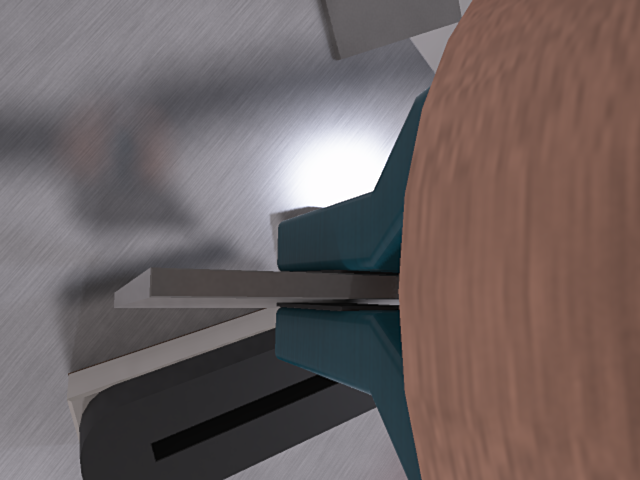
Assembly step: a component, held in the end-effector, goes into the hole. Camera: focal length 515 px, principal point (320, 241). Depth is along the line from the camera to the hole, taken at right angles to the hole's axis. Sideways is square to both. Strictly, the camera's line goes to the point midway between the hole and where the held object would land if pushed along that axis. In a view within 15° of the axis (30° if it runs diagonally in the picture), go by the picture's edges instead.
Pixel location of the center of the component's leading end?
(238, 300)
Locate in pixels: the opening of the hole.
(270, 403)
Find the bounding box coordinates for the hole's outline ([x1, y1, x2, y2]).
[151, 355, 368, 461]
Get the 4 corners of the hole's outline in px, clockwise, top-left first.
(151, 443), (364, 355), (368, 369), (156, 461)
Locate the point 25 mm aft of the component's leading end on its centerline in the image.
(269, 297)
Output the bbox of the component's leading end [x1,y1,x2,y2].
[113, 292, 342, 307]
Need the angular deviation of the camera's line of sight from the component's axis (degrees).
16 deg
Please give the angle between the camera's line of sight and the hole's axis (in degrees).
23 deg
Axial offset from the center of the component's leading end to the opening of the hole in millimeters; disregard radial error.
0.4 mm
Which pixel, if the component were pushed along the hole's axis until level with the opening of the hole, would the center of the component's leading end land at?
(238, 300)
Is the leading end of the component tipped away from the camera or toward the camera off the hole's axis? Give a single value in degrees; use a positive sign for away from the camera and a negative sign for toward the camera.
1
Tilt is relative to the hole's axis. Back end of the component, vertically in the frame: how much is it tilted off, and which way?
3°, up
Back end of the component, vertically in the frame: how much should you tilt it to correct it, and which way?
3°, down
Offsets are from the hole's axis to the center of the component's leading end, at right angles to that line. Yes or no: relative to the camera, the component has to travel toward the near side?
No
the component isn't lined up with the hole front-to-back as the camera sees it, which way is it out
forward, toward the camera
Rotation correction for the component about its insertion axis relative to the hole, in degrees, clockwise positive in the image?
-18
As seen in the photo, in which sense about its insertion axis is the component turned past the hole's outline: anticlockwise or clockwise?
clockwise
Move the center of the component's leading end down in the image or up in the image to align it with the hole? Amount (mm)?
Down, 22.4 mm
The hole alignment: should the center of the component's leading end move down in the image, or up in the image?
Down
